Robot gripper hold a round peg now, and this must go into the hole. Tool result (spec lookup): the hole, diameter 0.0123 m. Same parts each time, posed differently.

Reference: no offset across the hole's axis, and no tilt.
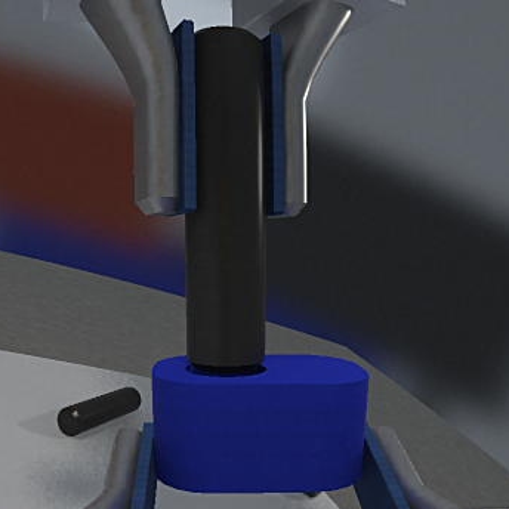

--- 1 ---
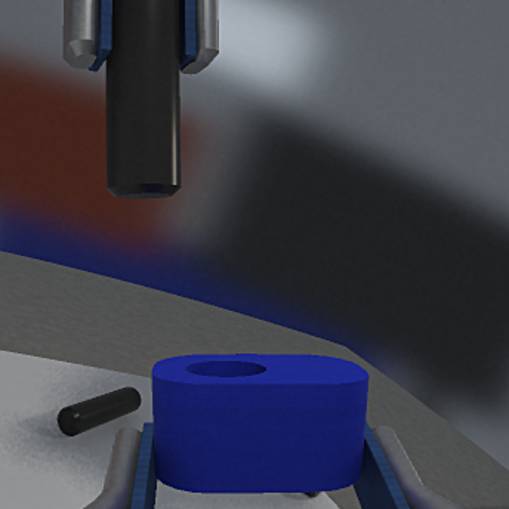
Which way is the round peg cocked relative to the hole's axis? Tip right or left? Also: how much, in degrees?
0°
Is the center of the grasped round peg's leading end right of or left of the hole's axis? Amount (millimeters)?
left, 12.3 mm
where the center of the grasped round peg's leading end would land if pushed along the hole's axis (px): (147, 359)

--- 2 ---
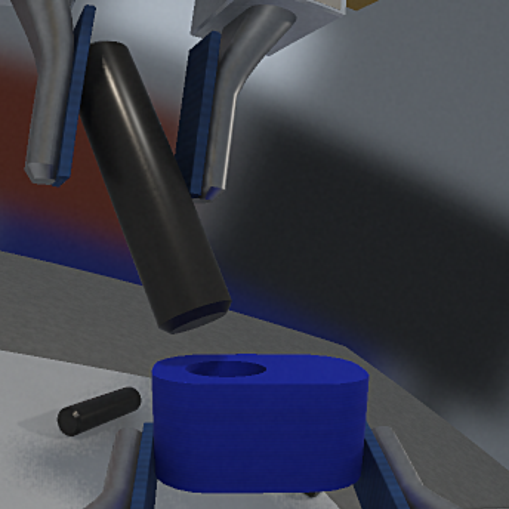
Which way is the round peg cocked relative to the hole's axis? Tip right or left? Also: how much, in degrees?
right, 20°
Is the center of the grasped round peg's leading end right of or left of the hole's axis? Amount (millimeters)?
left, 4.1 mm
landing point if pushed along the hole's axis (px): (198, 367)

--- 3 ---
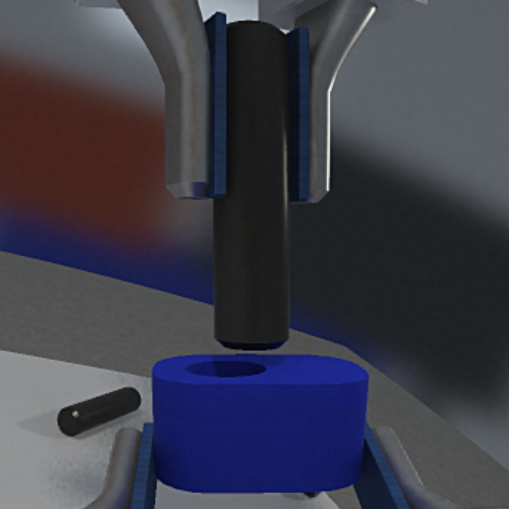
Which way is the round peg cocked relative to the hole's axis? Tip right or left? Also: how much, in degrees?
0°
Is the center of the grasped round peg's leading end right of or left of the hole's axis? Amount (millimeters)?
right, 3.9 mm
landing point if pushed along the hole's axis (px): (251, 363)

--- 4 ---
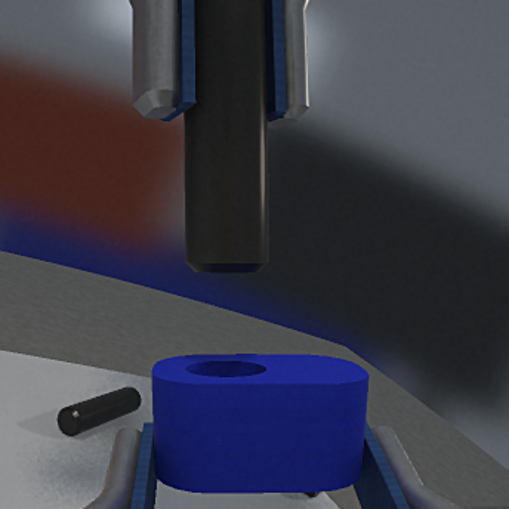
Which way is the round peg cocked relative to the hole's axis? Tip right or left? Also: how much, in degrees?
0°
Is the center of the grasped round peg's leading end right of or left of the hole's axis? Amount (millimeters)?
right, 0.2 mm
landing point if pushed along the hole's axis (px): (227, 371)

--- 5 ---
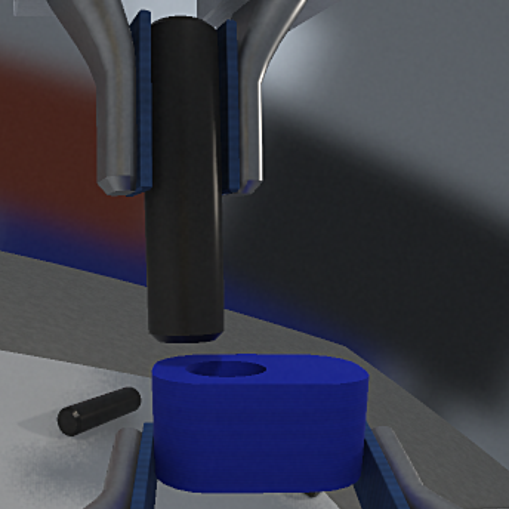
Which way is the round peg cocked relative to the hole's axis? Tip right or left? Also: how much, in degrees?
right, 1°
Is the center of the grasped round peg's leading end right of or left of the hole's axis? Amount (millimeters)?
left, 6.0 mm
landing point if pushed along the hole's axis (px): (186, 364)

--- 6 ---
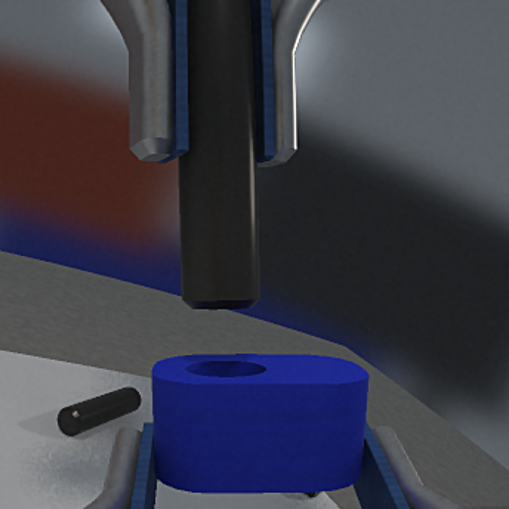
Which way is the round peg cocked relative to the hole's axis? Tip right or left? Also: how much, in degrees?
right, 1°
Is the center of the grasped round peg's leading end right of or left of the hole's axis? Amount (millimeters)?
left, 0.7 mm
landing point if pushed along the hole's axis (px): (221, 365)

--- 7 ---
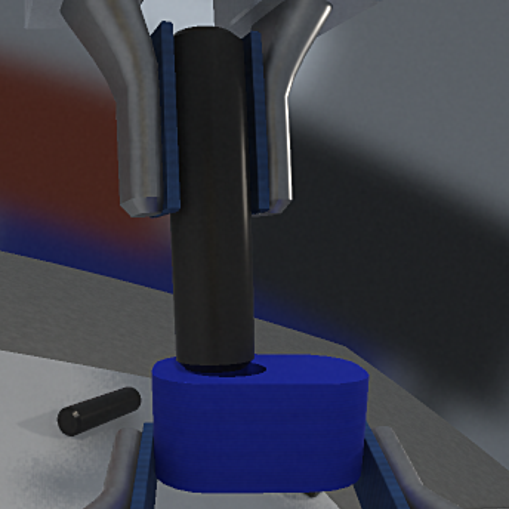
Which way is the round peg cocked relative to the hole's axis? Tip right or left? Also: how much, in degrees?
right, 2°
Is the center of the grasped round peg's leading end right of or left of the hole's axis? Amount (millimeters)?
left, 1.5 mm
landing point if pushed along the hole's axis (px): (215, 368)
